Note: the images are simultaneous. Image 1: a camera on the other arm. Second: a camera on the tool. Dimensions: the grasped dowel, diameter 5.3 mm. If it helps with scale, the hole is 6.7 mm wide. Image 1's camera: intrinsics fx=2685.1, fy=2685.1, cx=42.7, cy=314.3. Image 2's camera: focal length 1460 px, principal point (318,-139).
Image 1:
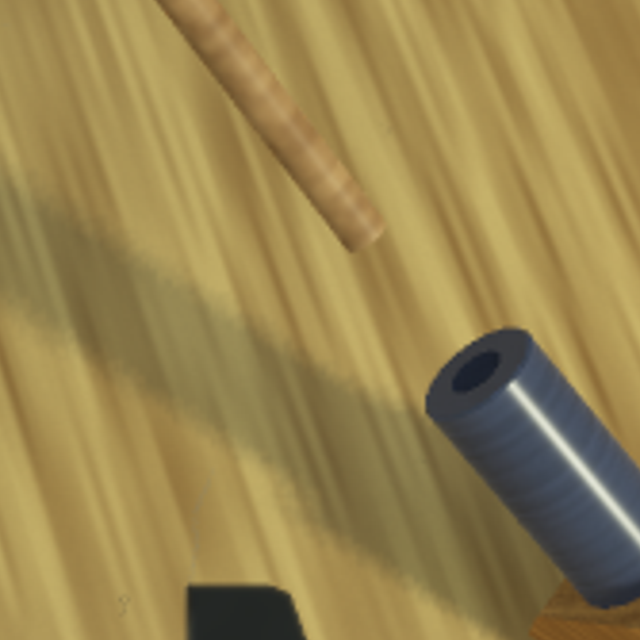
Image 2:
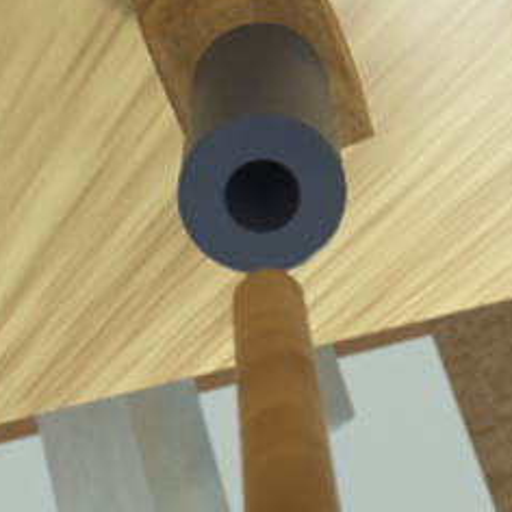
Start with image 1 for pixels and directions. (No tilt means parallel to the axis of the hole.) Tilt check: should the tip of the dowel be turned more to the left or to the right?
right

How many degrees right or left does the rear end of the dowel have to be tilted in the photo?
2.4° left.
